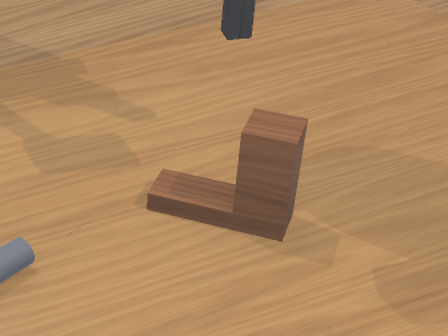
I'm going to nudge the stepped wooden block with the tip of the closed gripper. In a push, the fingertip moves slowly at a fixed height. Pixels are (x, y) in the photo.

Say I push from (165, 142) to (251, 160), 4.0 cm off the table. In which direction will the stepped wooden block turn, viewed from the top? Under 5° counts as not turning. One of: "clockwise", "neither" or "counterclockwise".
neither
